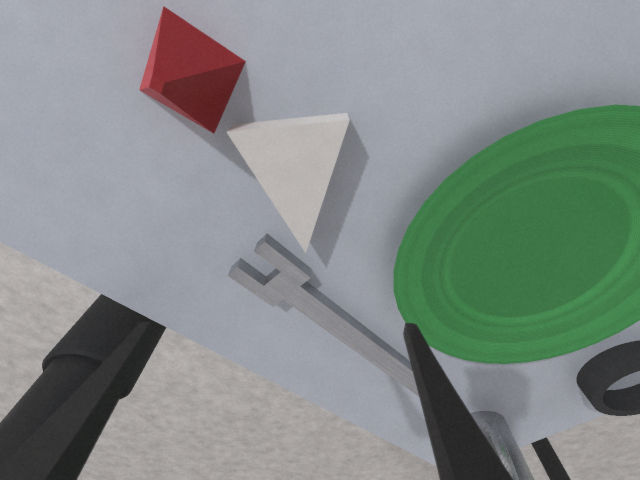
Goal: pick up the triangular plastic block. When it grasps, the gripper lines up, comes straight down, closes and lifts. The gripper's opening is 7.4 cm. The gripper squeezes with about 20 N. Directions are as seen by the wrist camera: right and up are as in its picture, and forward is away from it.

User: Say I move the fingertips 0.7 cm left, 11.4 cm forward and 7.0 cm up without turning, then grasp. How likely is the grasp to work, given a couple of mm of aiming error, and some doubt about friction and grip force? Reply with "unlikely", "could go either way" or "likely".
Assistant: could go either way

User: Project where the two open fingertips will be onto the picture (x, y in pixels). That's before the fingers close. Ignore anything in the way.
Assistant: (235, 173) and (347, 173)
